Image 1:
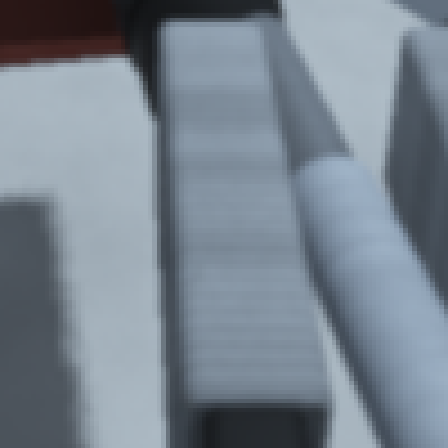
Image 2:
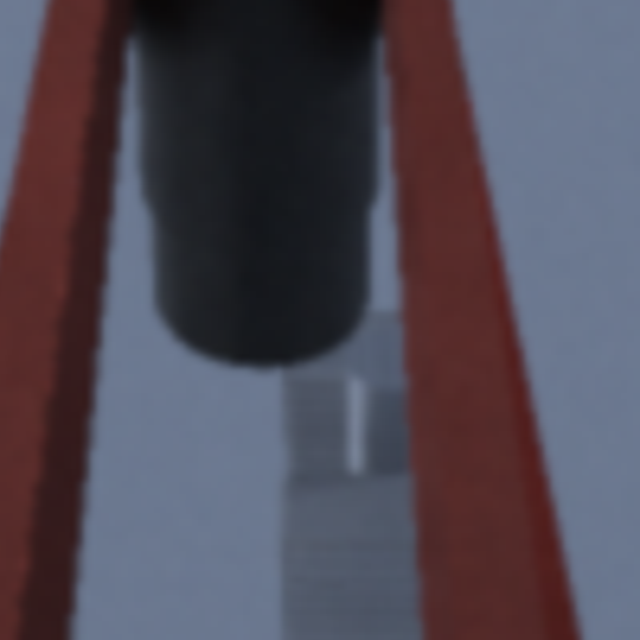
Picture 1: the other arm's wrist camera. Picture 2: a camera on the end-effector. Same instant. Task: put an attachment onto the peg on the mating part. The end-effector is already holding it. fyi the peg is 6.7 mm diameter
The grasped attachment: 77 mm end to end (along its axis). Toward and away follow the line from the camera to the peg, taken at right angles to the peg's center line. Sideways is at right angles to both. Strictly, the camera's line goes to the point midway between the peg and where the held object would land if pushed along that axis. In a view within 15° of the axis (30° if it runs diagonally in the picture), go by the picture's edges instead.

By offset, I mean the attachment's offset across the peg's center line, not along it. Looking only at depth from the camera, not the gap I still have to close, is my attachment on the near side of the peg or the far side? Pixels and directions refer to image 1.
It's on the far side.

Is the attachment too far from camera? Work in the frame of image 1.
Yes
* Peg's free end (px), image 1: [257, 46]
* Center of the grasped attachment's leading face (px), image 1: [225, 88]
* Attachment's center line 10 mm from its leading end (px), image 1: [207, 37]
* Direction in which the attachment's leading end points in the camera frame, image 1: [0.14, 0.48, -0.87]
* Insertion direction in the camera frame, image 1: [0.15, 0.46, -0.88]
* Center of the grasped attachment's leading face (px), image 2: [261, 291]
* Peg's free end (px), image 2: [388, 358]
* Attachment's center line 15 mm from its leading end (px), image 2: [259, 139]
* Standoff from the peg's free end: 8 mm
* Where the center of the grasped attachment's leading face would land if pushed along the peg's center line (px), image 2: [265, 366]
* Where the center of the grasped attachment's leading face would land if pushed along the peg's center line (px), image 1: [243, 130]

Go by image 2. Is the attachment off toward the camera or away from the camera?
toward the camera

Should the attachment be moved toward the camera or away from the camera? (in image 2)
away from the camera
